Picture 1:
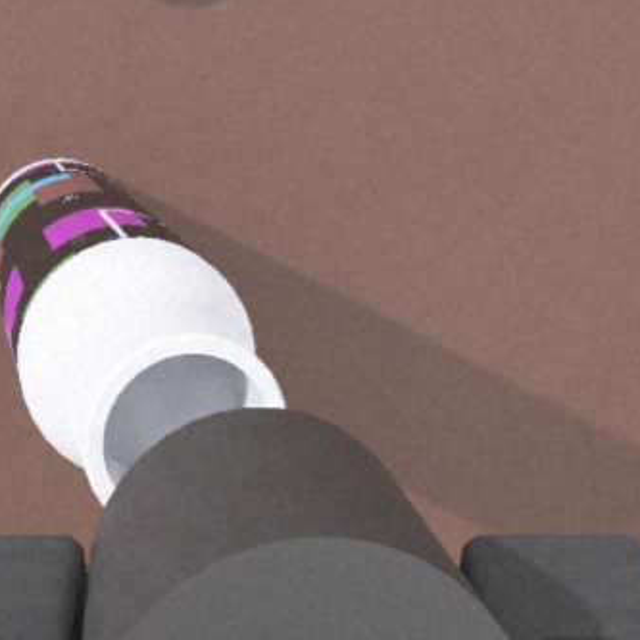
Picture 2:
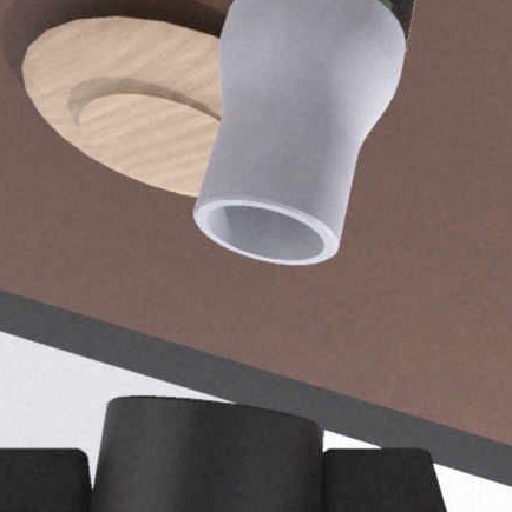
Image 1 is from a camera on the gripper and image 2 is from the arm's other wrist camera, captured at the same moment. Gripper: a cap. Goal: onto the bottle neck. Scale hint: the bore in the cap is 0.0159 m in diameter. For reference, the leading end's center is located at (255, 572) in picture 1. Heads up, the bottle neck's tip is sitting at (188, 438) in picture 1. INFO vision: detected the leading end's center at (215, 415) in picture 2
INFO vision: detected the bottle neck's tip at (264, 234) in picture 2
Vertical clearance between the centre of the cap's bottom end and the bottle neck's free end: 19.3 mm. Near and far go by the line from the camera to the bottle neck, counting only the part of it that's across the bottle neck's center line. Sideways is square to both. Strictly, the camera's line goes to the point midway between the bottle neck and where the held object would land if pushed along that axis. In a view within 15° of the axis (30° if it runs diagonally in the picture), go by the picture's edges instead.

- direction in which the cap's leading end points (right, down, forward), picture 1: [-0.12, 0.01, 0.99]

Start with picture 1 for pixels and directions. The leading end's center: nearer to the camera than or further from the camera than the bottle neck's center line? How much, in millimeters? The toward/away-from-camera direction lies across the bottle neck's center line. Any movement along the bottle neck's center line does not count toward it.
1.7 mm further
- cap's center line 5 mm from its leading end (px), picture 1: (264, 606)
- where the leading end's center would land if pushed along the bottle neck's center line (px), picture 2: (263, 226)

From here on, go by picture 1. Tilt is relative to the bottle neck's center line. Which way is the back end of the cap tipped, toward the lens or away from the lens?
Toward the lens

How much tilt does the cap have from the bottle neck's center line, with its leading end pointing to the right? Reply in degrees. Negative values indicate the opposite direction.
5

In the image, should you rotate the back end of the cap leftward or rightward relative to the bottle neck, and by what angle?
Rightward, 5°
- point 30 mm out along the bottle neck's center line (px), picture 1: (304, 623)
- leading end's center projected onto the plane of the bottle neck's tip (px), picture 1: (190, 463)
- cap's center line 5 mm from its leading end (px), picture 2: (208, 473)

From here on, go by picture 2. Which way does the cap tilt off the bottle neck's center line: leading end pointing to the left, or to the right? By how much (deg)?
8 deg left

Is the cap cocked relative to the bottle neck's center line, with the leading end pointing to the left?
yes
